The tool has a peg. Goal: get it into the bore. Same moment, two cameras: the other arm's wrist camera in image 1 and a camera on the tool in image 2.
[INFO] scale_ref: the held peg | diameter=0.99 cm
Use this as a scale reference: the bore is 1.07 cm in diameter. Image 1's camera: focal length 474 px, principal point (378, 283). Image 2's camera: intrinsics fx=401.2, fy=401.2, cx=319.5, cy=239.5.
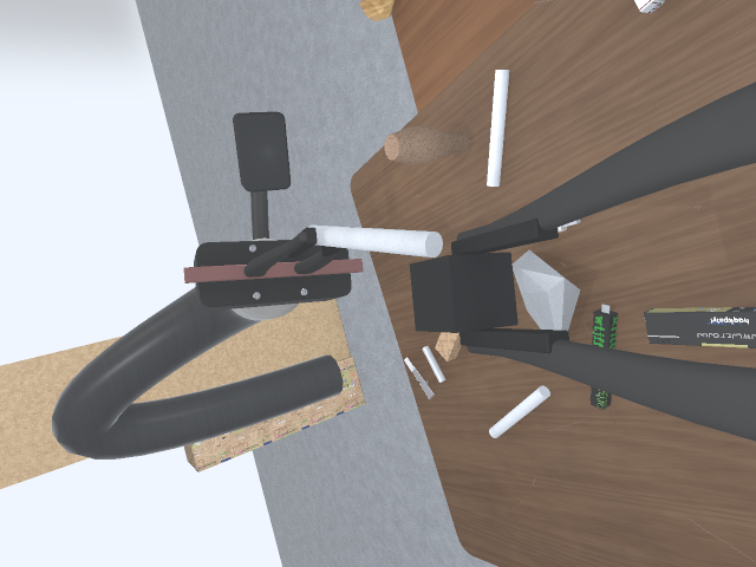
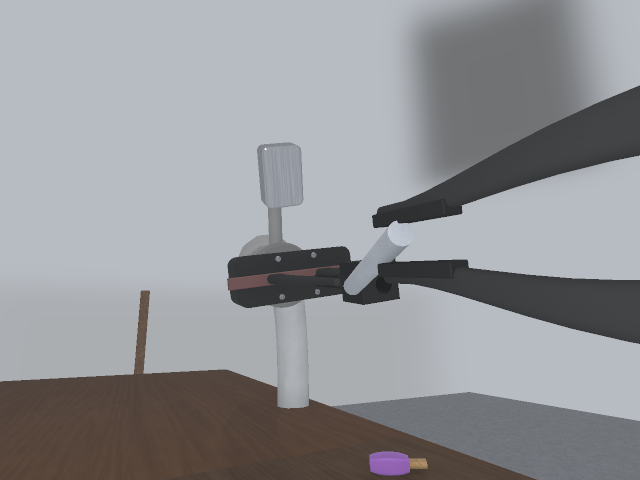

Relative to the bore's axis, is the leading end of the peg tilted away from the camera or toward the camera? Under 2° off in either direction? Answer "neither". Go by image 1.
away
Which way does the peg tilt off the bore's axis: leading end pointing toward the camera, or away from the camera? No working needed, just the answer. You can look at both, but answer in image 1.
away
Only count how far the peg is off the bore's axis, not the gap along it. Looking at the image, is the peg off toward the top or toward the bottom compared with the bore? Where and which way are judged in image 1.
It's off toward the top of the image.
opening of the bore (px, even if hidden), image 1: (445, 300)
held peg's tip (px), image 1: (434, 244)
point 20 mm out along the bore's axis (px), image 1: (420, 302)
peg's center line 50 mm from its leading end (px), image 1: (352, 238)
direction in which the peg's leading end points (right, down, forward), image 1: [0.66, 0.12, -0.75]
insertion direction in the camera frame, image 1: [0.39, -0.07, -0.92]
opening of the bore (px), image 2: (384, 284)
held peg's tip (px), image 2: (352, 286)
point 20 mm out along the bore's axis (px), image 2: (404, 285)
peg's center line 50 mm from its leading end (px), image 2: (376, 259)
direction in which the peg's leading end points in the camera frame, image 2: [-0.13, 0.34, 0.93]
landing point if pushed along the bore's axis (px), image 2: (350, 286)
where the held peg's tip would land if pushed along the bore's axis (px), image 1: (436, 244)
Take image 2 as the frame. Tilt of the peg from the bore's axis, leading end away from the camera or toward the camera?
away
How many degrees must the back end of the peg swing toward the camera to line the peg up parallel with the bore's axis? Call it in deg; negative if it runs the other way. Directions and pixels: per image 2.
-16
